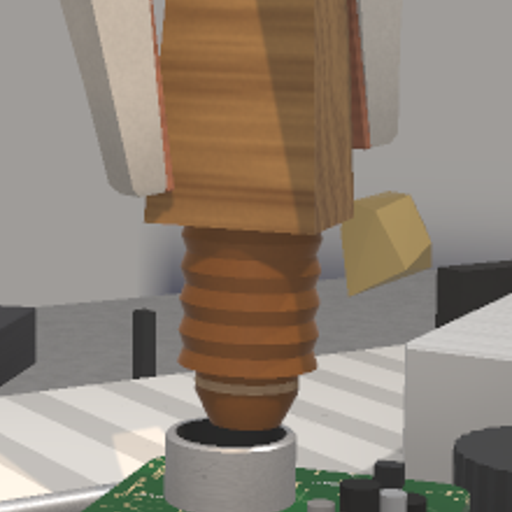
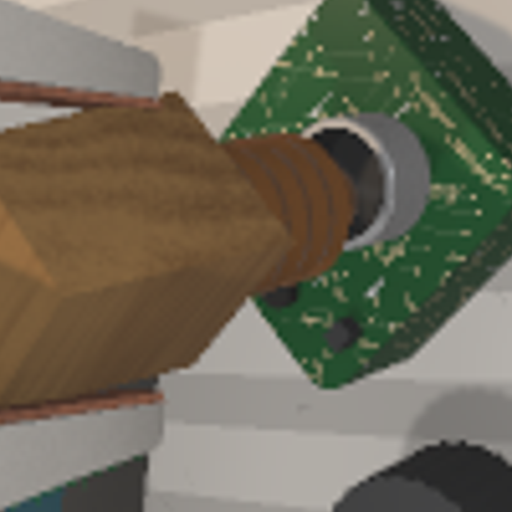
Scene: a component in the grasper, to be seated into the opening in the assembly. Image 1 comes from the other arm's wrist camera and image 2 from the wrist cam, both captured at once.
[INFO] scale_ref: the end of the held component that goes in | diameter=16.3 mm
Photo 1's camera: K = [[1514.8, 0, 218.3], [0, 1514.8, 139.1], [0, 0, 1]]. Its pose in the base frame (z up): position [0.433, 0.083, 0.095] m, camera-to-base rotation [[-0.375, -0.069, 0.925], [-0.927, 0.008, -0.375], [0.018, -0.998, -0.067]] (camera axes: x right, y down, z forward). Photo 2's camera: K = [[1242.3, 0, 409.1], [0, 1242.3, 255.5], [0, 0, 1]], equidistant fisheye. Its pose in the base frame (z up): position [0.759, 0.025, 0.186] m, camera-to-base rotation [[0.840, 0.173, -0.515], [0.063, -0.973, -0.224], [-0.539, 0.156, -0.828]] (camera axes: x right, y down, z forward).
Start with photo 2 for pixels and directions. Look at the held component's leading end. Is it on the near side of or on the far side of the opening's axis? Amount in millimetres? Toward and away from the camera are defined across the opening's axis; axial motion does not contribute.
Far side, 1 mm
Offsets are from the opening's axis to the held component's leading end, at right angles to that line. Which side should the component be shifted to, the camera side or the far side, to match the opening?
The camera side, 1 mm.
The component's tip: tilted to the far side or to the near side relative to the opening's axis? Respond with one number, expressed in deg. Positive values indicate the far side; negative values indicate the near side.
0
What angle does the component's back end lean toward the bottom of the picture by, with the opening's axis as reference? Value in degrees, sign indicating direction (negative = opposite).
1
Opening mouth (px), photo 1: [231, 432]
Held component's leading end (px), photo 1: [245, 421]
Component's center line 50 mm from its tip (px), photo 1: [256, 104]
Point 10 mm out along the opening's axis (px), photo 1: [232, 369]
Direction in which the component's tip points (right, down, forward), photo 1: [-0.03, 1.00, 0.06]
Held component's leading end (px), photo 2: [326, 198]
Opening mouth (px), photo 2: [337, 184]
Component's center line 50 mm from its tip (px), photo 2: [85, 254]
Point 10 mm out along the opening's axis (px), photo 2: [297, 191]
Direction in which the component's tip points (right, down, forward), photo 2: [0.54, -0.17, 0.82]
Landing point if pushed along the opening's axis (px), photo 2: [332, 197]
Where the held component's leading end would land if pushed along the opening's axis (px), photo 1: [245, 431]
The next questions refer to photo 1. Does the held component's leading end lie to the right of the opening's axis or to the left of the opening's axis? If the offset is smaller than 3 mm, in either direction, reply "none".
none
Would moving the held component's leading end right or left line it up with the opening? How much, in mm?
Left, 2 mm
